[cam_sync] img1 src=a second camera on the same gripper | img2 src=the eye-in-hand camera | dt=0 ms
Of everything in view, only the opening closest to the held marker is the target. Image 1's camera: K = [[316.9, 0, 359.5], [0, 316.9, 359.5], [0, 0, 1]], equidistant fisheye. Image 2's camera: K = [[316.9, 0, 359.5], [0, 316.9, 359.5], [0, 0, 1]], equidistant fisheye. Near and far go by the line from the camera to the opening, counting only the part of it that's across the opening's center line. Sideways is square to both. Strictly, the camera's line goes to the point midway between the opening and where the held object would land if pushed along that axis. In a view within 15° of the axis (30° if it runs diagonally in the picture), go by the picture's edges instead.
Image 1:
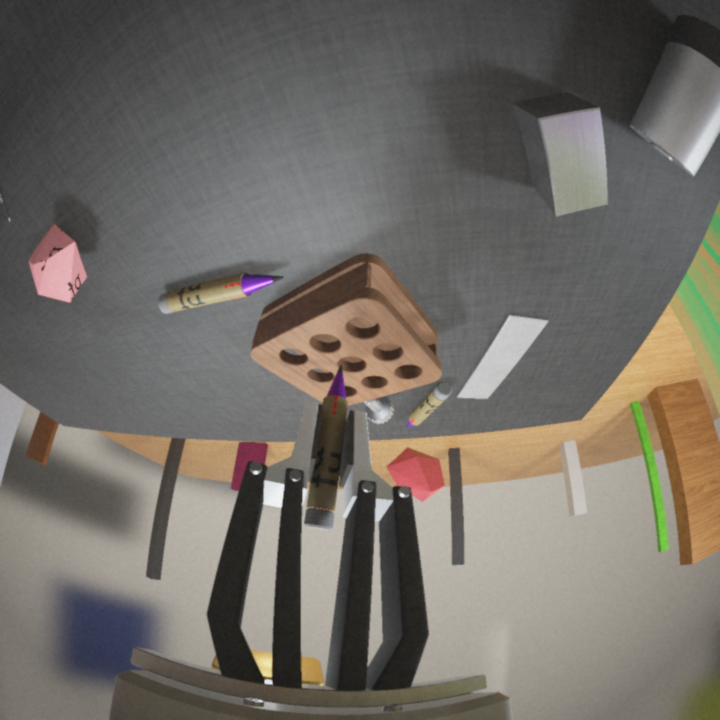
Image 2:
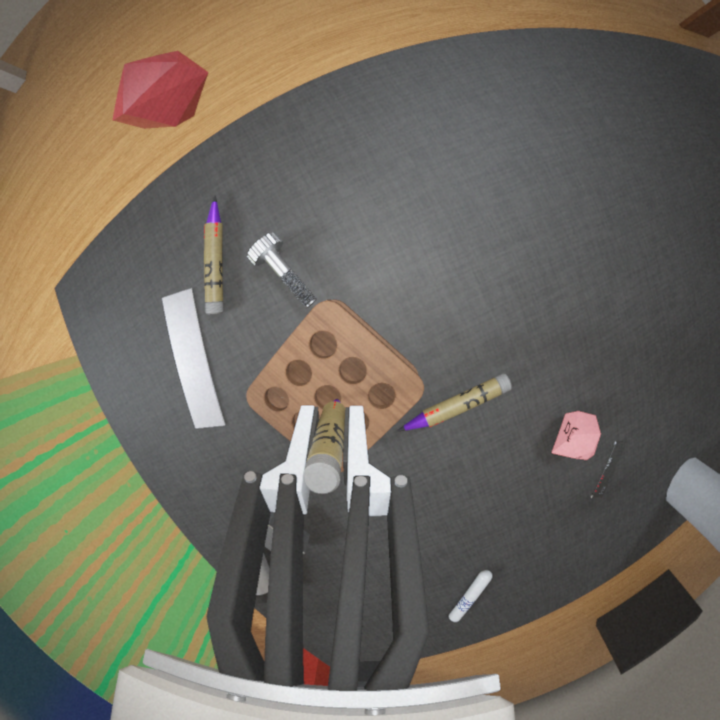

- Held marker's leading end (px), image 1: x=341, y=365
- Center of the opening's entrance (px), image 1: x=351, y=365
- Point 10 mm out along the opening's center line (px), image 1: x=350, y=381
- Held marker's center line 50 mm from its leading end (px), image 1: x=328, y=453
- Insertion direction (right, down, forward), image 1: [0.04, -0.83, 0.55]
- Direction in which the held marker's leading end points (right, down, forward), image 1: [0.09, -0.83, 0.55]
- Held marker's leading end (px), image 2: x=337, y=399
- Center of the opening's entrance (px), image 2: x=327, y=398
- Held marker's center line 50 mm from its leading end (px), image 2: x=329, y=436
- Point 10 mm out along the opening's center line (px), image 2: x=325, y=404
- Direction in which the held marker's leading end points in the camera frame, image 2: [0.00, -0.21, 0.98]
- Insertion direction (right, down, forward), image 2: [0.05, -0.21, 0.98]
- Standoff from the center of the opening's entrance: 1.4 mm
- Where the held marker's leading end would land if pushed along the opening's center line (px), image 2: x=337, y=398
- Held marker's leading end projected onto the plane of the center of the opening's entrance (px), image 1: x=341, y=363
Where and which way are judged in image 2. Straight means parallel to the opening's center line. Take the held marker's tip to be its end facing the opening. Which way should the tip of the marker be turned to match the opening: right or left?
Right
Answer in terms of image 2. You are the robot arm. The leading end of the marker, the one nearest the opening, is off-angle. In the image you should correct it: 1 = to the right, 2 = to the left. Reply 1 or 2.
1
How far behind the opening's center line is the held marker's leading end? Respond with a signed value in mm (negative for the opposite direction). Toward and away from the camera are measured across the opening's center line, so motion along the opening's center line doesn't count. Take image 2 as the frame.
-2.3
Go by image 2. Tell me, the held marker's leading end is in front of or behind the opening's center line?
In front
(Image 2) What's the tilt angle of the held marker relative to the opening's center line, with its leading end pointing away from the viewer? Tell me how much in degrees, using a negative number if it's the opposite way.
1
